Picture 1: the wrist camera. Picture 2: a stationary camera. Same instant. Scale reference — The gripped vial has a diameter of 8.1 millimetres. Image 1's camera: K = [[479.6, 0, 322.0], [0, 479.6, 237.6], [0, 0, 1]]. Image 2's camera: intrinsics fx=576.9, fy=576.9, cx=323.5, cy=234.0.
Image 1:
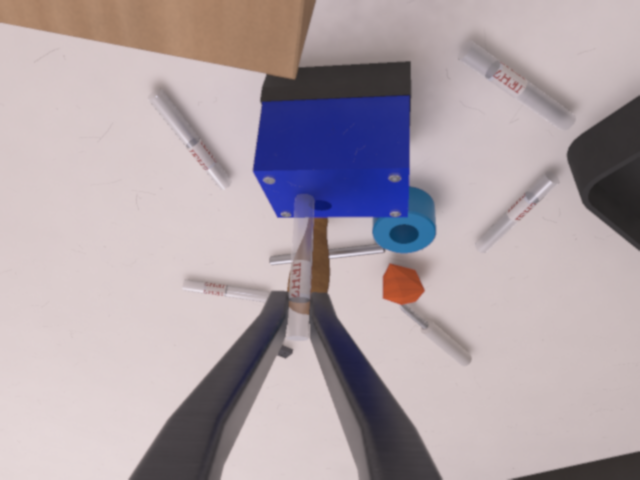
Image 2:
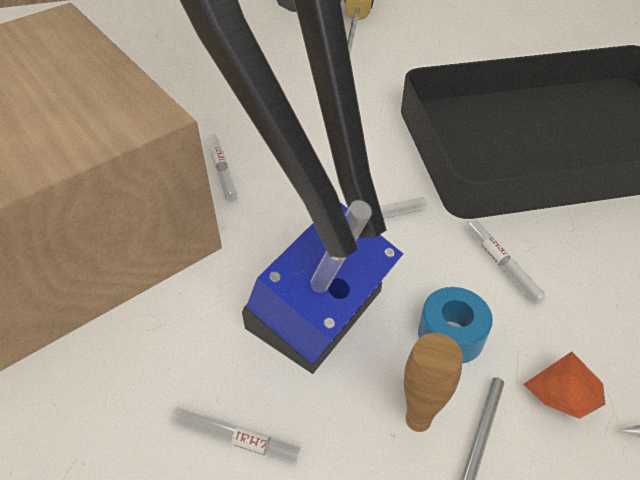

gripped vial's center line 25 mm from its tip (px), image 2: [334, 257]
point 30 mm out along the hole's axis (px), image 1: [315, 271]
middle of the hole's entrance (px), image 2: [338, 288]
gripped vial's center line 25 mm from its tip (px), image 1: [301, 253]
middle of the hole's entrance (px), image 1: [320, 205]
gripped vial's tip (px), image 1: [304, 198]
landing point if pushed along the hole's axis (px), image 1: [304, 197]
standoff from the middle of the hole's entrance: 0.3 mm
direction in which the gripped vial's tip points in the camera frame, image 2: [-0.26, 0.53, 0.81]

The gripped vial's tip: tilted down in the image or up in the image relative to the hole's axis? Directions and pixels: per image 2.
down

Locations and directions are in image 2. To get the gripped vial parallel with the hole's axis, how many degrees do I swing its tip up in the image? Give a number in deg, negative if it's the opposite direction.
3
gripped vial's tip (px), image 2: [318, 285]
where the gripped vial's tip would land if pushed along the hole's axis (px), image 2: [318, 285]

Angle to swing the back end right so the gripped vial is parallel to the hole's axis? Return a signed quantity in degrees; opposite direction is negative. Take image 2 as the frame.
0

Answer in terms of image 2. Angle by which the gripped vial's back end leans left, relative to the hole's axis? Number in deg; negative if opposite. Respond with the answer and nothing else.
0

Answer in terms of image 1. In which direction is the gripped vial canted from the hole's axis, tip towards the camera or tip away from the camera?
away

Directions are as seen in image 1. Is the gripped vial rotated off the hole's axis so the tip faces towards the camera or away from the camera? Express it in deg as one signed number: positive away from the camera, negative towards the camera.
2
